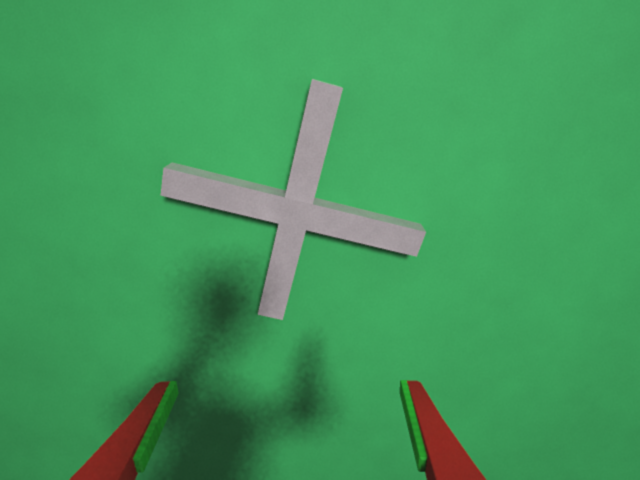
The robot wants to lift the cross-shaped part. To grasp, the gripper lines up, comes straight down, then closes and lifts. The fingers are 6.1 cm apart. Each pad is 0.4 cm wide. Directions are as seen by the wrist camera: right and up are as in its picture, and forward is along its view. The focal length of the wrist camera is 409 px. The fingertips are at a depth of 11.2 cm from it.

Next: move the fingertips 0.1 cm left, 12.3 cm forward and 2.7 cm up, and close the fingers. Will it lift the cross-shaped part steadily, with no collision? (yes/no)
yes
